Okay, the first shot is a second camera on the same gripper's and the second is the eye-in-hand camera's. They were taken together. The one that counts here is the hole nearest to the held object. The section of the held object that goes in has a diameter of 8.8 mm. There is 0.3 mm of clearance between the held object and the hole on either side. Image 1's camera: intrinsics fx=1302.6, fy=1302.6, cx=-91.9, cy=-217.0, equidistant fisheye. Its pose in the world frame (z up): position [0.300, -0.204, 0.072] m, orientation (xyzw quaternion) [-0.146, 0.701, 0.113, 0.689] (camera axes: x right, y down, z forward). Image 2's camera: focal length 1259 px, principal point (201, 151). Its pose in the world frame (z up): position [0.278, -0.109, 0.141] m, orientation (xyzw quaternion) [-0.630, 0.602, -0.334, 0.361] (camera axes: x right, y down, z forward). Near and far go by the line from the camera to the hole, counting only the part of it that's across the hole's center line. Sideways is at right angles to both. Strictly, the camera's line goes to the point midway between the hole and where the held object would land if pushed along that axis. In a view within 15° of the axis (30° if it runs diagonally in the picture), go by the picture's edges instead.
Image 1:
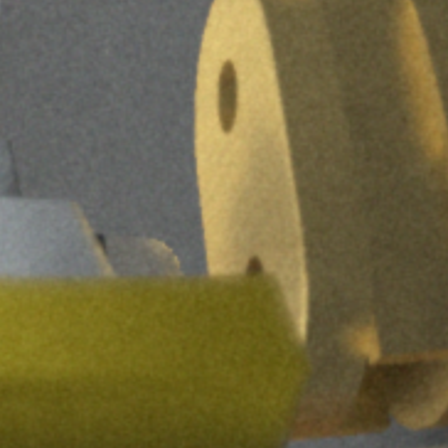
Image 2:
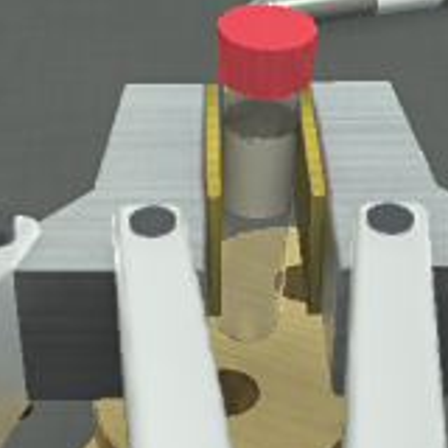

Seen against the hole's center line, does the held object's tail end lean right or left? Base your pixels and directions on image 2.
right
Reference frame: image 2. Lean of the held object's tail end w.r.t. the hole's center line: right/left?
right
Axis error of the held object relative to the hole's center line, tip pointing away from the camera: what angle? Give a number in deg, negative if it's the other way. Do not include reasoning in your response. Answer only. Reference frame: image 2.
2
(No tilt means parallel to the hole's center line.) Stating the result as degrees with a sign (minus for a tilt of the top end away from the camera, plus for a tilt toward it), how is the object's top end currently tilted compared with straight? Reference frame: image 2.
+2°
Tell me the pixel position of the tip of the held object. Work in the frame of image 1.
(178, 275)
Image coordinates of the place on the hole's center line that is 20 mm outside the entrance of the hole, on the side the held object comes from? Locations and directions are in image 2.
(223, 270)
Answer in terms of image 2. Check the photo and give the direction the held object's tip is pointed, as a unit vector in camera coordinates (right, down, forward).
[-0.04, 0.83, 0.55]
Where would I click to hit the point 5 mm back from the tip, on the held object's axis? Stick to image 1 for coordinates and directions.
(135, 275)
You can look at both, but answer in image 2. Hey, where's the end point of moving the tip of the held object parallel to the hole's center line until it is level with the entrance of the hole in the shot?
(244, 387)
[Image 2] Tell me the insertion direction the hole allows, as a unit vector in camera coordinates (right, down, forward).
[0.01, 0.86, 0.52]
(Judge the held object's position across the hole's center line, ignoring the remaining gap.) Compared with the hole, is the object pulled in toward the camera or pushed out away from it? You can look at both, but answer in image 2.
Pushed out
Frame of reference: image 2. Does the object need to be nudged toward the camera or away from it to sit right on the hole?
Toward it
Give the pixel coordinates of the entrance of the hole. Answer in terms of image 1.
(254, 295)
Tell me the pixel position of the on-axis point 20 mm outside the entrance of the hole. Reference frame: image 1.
(80, 299)
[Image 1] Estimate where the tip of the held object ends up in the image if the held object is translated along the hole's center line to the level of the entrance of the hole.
(257, 273)
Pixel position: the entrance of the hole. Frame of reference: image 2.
(224, 392)
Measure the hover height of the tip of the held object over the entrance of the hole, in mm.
9.2 mm
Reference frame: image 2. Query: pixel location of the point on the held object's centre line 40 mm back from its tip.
(264, 65)
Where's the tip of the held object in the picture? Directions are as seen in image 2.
(244, 333)
